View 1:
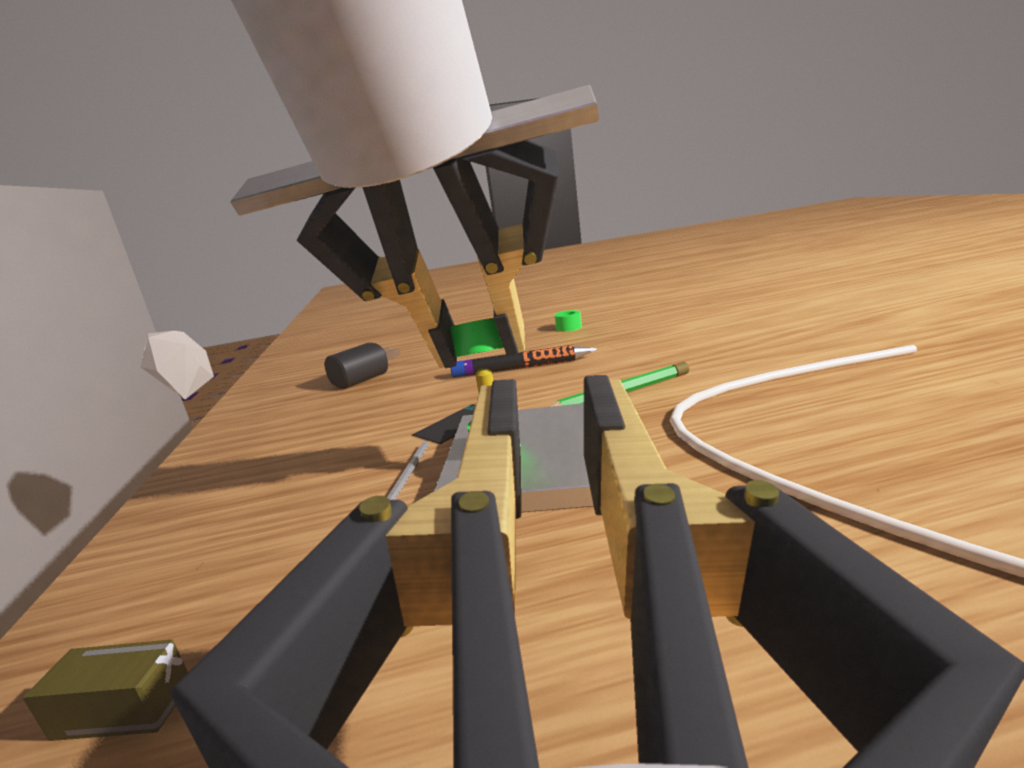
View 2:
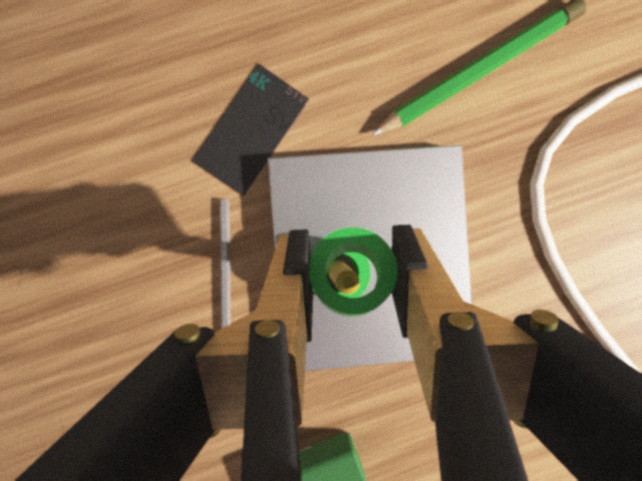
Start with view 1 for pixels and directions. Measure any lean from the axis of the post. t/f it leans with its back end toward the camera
false

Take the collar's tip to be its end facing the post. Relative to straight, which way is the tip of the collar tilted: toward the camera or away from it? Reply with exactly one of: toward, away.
toward

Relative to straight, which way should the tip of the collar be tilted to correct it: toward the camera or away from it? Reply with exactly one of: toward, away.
away

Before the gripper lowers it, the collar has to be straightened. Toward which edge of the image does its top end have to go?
Right

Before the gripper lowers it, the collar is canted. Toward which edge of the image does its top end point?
Left

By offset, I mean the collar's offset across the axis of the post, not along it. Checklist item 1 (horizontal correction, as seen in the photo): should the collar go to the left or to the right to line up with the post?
Left

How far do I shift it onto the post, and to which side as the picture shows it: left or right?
0.7 mm to the left

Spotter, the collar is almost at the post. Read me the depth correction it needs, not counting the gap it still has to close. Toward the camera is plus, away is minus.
+2.7 mm

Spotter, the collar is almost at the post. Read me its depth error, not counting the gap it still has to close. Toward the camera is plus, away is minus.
-2.7 mm
